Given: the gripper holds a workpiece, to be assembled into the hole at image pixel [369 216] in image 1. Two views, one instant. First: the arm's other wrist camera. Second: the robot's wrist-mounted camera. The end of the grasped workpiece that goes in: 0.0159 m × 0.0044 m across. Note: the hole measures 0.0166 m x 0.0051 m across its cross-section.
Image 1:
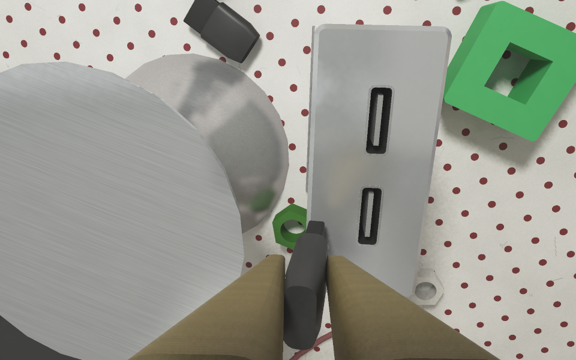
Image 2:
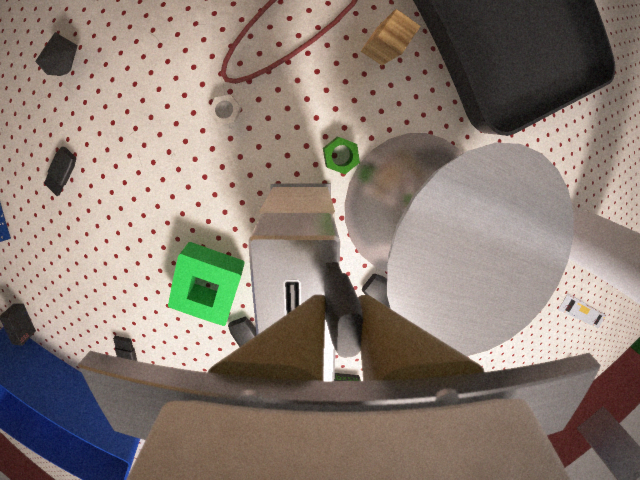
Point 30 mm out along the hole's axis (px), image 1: [385, 277]
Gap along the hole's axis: 2.2 mm
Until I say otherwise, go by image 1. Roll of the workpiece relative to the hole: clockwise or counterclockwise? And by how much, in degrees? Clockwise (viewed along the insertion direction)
Counterclockwise, 1 degree
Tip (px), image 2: [331, 282]
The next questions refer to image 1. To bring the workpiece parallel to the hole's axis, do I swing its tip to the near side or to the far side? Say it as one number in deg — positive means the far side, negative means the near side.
-1
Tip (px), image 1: [315, 247]
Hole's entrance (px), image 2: [292, 301]
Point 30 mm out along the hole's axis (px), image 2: [288, 353]
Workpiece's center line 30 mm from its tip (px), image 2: [348, 333]
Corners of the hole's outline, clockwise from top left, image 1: [362, 187], [382, 188], [376, 244], [357, 243]
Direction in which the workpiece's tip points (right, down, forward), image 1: [0.17, -0.31, 0.94]
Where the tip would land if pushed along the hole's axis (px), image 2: [331, 279]
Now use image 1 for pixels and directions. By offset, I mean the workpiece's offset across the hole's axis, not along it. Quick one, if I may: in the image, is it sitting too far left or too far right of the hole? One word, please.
left
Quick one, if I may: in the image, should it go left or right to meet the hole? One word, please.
right
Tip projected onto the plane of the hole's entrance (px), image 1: [315, 243]
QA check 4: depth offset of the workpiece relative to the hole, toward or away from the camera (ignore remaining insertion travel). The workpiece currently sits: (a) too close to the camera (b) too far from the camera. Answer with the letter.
b
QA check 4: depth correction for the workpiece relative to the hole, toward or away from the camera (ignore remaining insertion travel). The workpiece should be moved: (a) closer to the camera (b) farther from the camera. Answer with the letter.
a
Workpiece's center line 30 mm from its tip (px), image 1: [300, 314]
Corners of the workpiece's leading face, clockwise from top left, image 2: [325, 262], [338, 261], [337, 301], [325, 301]
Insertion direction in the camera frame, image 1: [0.08, -0.32, 0.94]
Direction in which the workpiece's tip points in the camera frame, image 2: [-0.15, -0.34, 0.93]
